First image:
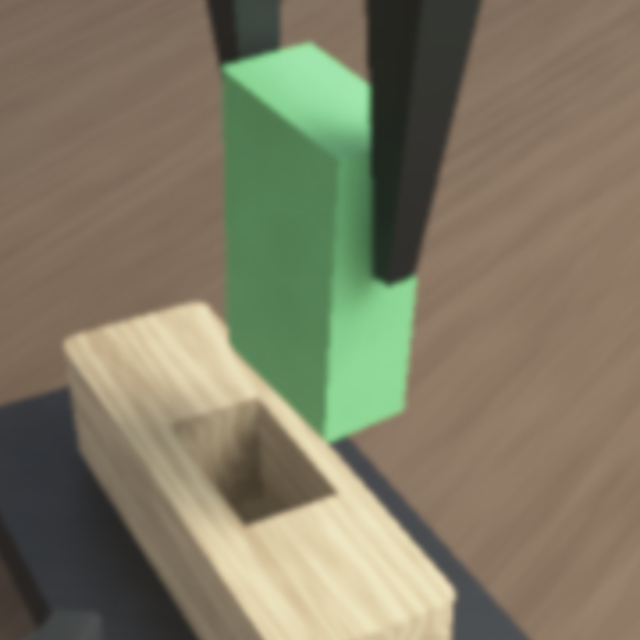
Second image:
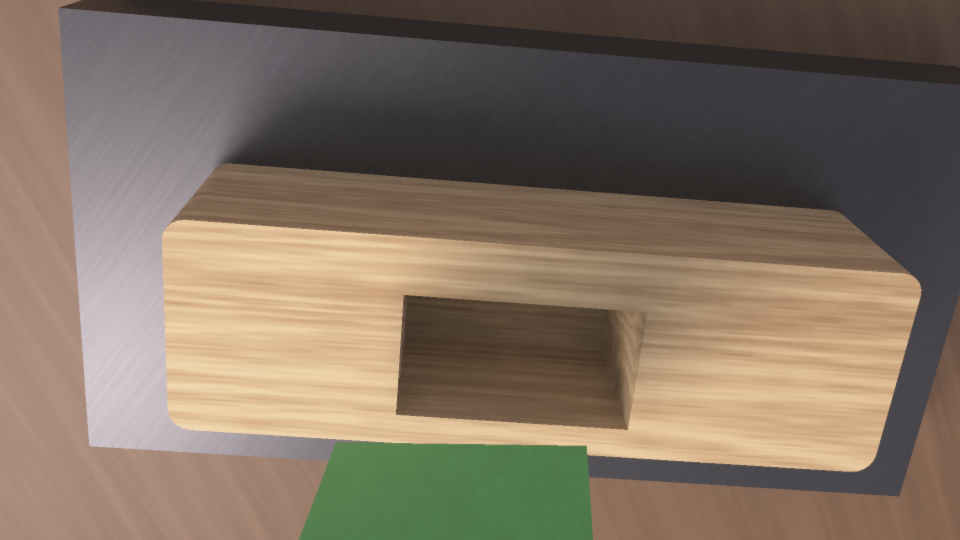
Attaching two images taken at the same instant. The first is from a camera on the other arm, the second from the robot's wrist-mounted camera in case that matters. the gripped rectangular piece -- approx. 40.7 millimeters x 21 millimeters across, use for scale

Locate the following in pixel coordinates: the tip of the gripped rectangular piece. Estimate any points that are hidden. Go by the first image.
[312, 376]

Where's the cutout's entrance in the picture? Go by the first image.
[251, 457]

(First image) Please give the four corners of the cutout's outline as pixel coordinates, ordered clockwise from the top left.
[168, 424], [258, 396], [340, 494], [244, 527]

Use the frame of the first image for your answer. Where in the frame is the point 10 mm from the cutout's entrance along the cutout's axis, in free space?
[249, 425]

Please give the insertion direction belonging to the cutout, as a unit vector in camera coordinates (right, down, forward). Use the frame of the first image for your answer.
[0.00, 0.77, 0.64]

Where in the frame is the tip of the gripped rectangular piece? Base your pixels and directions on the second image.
[462, 498]

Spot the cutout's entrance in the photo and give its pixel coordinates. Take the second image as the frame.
[519, 364]

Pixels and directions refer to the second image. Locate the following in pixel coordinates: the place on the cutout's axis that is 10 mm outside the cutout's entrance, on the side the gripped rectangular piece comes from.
[522, 390]

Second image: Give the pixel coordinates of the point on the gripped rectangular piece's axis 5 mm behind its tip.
[459, 516]

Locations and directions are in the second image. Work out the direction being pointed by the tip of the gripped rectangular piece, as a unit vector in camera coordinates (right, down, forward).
[0.07, -0.37, 0.93]

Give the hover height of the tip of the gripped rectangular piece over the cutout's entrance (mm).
26

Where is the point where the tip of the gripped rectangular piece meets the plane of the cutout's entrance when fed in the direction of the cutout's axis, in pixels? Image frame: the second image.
[461, 416]

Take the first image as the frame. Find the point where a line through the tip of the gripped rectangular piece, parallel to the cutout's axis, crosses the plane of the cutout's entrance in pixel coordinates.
[314, 465]

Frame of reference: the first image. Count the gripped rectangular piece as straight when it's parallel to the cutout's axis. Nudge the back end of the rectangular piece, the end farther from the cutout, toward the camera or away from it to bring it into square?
Away from it

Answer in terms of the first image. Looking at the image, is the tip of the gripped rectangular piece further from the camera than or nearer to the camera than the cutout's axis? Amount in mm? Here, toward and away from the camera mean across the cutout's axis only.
4 mm nearer

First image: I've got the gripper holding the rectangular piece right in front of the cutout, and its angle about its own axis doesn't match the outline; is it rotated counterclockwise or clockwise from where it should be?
It's rotated 7° counterclockwise from where it should be.

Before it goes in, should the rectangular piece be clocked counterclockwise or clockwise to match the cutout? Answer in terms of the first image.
clockwise

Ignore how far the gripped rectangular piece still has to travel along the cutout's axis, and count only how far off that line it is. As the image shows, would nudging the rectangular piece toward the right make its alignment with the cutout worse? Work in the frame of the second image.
No

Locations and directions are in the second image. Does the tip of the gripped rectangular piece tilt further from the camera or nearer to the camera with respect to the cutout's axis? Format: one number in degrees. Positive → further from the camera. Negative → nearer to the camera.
1
